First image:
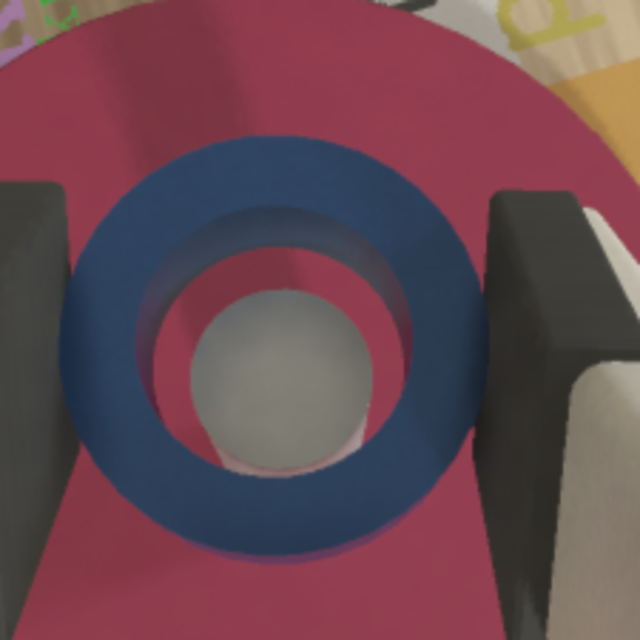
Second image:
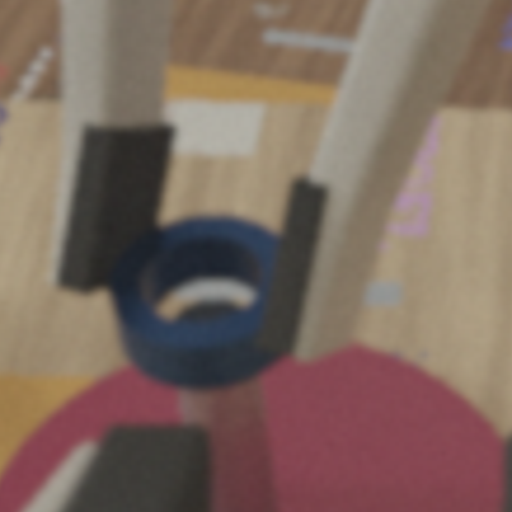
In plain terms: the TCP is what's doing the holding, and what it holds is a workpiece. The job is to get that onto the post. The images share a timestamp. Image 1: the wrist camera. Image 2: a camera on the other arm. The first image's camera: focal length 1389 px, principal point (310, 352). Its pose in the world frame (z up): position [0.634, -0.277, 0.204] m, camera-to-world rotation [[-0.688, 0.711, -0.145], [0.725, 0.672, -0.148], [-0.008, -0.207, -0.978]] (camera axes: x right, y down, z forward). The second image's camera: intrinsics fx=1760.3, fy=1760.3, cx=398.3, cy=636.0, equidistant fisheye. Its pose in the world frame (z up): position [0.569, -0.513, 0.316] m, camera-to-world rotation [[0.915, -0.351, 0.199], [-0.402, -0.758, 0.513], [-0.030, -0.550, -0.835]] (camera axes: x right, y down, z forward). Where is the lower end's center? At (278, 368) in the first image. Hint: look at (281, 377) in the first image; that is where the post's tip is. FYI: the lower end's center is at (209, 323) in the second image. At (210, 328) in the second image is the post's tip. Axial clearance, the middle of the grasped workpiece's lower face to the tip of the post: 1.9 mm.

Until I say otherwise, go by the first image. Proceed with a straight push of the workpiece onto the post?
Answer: Yes. It's lined up and straight, so slide it straight on.
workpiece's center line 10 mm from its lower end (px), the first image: (274, 343)
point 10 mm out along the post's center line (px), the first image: (278, 354)
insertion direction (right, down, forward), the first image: [0.01, 0.21, 0.98]
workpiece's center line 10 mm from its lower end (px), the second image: (203, 284)
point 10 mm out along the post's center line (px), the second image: (204, 289)
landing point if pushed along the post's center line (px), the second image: (210, 330)
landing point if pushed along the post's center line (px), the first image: (278, 372)
